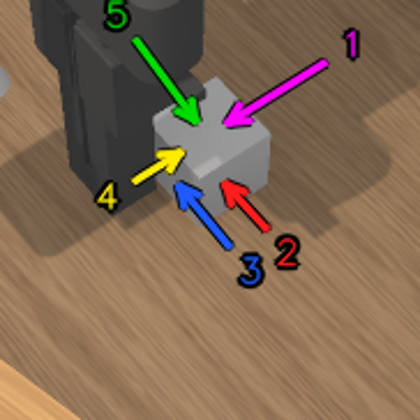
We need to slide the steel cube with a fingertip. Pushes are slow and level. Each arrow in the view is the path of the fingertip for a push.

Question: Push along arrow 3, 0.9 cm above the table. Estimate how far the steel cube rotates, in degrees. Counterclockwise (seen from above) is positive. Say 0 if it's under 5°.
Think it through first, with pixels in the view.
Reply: The push goes from (228, 246) to (179, 186).
In the view, it goes mostly up.
The center of mass is at (207, 152). Projected to the push's height, it's at (207, 164).
The push's line passes left of the center of mass.
Pushing up, left of the center of mass, turns it clockwise.
Answer: -36
